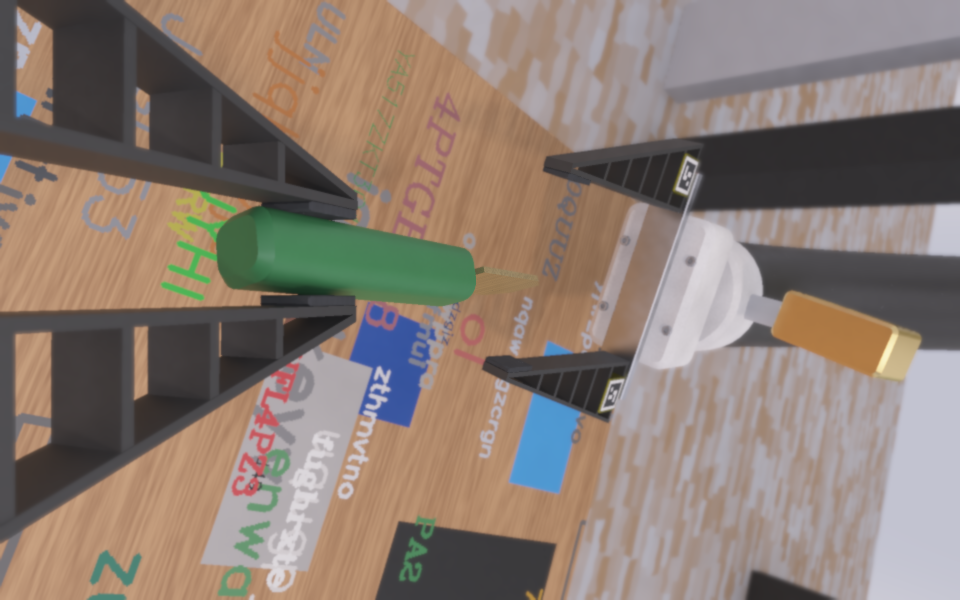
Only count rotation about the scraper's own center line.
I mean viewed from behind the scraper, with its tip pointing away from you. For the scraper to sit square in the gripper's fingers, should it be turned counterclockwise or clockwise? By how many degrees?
clockwise, 13.2°
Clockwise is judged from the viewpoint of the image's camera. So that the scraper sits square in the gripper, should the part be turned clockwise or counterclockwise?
clockwise
